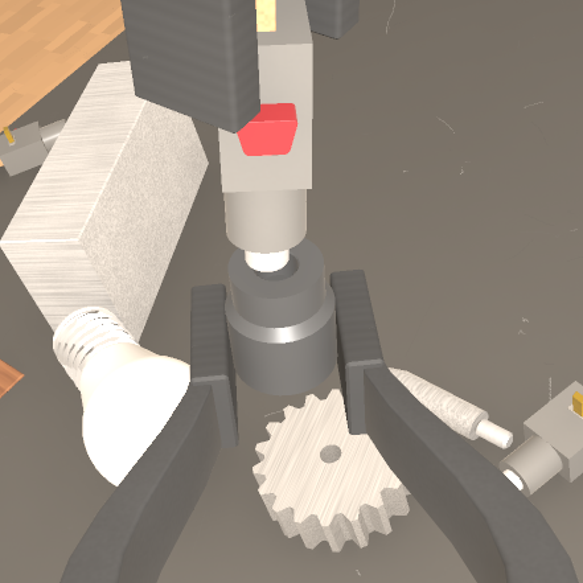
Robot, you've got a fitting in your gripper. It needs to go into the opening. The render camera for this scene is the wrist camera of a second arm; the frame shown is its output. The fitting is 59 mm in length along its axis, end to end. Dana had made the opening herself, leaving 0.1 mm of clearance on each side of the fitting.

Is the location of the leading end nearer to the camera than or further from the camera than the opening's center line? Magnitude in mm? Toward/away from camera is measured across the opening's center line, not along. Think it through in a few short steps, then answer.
Leading end at (267, 259), opening at (275, 264)
Gap along the axis ≈ 2.7 mm
Pushed straight in, it lands at (268, 271)
Its miss has a component of 6.1 px nearer to the camera
Scale that way ≈ 4.18 px/mm
Offset = 6.1 / 4.18 = 1.5 mm
=> Nearer, 1.5 mm
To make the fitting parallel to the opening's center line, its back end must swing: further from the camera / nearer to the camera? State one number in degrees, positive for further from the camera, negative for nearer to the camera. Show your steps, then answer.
Leading end at (267, 259)
30 mm back along its center line: (262, 87)
If it were straight, that would be at (249, 98)
The difference has a component of 10.5 px further from the camera
At about 3.95 px/mm, that's 10.5 / 3.95 = 2.7 mm
Its back end leans asin(2.7 / 30) = 5° that way, so its leading end points nearer to the camera
=> -5
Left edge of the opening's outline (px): (253, 267)
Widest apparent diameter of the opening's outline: 44 px
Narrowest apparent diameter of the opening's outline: 30 px
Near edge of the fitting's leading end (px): (268, 272)
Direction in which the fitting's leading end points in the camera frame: [0.02, 0.77, 0.64]
